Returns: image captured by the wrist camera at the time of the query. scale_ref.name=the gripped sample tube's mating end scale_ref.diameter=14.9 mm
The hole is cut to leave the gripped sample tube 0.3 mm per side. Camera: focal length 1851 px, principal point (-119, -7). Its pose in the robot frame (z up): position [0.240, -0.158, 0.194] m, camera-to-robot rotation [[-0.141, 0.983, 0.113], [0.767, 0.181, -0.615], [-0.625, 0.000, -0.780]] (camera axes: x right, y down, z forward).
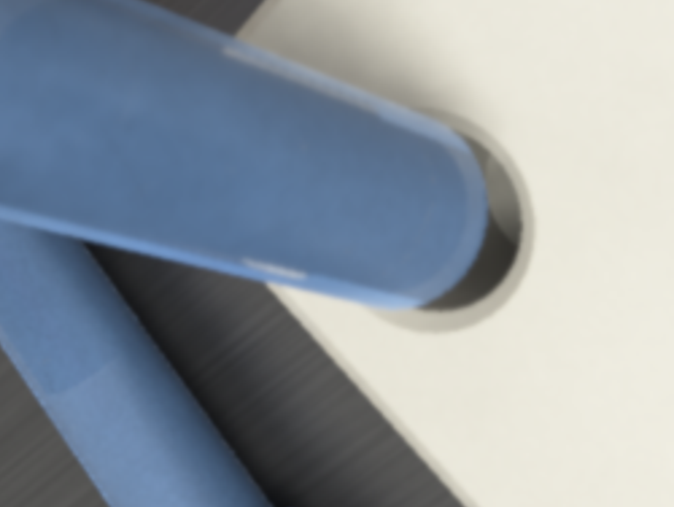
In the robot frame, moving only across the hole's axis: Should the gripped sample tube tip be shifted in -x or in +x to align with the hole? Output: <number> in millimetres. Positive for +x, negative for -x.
2.7
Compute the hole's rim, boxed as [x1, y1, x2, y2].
[334, 126, 515, 314]
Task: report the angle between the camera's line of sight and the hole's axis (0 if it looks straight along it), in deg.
23
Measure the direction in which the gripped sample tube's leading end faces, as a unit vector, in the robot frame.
[0.22, 0.12, -0.97]
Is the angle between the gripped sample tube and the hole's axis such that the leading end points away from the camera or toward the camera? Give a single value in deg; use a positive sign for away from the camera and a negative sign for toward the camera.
-1
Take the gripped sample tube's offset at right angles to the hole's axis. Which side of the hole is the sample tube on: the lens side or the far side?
the lens side
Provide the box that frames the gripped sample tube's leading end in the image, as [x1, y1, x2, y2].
[320, 125, 483, 300]
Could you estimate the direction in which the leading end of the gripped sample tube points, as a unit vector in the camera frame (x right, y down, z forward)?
[0.67, 0.24, 0.70]
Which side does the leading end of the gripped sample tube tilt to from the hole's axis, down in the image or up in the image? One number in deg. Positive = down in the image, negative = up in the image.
14
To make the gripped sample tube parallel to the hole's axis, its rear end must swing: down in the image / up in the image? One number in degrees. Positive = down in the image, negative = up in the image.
14
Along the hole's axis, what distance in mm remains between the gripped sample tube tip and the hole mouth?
12.9 mm
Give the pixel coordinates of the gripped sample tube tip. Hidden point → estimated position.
(399, 211)
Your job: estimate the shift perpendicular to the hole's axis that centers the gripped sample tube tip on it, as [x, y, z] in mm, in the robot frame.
[2.7, -3.1, 0.0]
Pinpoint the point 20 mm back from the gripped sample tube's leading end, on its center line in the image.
(259, 167)
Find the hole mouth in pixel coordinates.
(422, 220)
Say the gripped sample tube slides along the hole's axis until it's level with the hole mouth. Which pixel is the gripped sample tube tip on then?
(464, 197)
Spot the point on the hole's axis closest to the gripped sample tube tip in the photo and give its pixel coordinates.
(355, 236)
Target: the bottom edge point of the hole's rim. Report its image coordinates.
(448, 312)
